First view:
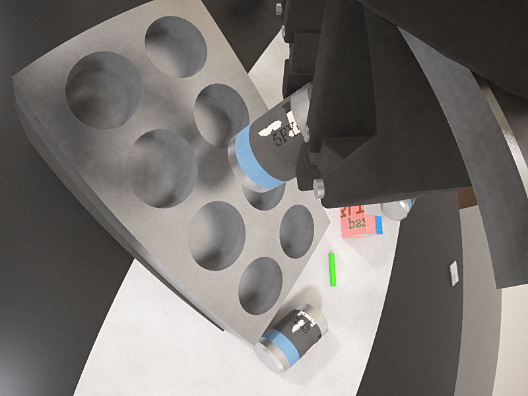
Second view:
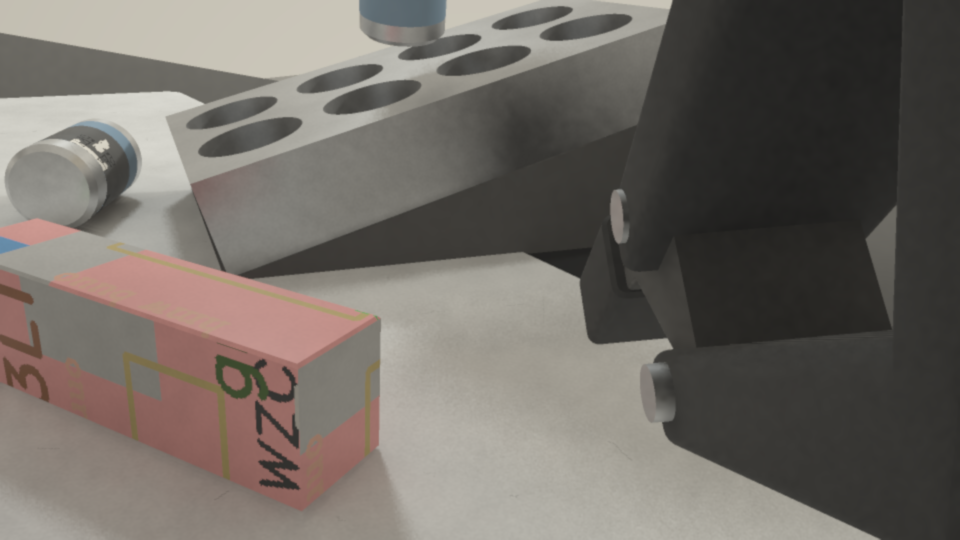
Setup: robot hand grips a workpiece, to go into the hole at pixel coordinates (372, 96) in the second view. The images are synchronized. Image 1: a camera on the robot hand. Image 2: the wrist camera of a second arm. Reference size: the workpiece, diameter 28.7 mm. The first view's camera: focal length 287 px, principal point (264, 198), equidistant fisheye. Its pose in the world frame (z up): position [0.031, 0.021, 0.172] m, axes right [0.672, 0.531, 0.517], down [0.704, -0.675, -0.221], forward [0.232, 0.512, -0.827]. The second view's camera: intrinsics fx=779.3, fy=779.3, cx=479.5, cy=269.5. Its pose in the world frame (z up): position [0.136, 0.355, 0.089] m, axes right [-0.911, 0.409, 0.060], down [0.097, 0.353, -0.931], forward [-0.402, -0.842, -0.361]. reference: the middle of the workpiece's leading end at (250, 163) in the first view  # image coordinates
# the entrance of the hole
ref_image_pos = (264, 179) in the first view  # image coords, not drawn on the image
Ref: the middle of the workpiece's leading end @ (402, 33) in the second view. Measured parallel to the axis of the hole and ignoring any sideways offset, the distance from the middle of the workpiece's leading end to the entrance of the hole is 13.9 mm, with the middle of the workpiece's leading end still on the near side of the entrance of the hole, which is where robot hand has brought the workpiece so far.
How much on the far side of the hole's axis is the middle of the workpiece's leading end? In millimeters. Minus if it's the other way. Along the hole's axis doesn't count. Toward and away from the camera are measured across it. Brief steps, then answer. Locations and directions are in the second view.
The second view: leading end at (402, 33), hole at (372, 96)
The first view: leading end at (250, 163), hole at (264, 179)
Let g be the gap along the axis, d the offset away from the second view's camera, and s the offset to the right in the second view
s ≈ 15.0 mm
In the second view it looks 17.4 mm out along the axis: 0.97 g + 0.23 d - 0.01 s = 17.4
In the first view it looks -5.8 mm out along the axis: 0.69 g - 0.67 d - 0.26 s = -5.8
Solving: g = 14.0 mm, d = 17.3 mm
Answer: 17.3
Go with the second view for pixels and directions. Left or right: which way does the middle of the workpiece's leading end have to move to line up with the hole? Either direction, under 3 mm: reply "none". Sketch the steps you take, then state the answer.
Leading end at (402, 33), hole at (372, 96)
Gap along the axis ≈ 13.9 mm
Pushed straight in, it lands at (412, 73)
Its miss has a component of 44.6 px right
Scale that way ≈ 2.97 px/mm
Offset = 44.6 / 2.97 = 15.0 mm
Answer: left
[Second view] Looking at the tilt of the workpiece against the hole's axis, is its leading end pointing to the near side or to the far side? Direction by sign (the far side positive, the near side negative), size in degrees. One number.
10
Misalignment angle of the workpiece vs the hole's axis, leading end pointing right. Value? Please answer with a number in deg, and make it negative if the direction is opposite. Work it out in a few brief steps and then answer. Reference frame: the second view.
Leading end at (402, 33)
10 mm back along its center line: (403, 4)
If it were straight, that would be at (394, 3)
The difference has a component of 8.0 px right
At about 3.01 px/mm, that's 8.0 / 3.01 = 2.7 mm
Its tail end leans asin(2.7 / 10) = 16° that way, so its leading end points left
Answer: -16
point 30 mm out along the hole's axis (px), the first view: (309, 176)
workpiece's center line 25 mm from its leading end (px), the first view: (291, 138)
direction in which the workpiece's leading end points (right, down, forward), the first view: [-0.68, 0.32, 0.66]
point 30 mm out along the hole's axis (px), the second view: (345, 2)
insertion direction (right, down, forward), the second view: [0.21, 0.86, 0.46]
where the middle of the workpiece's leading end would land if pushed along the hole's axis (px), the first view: (231, 166)
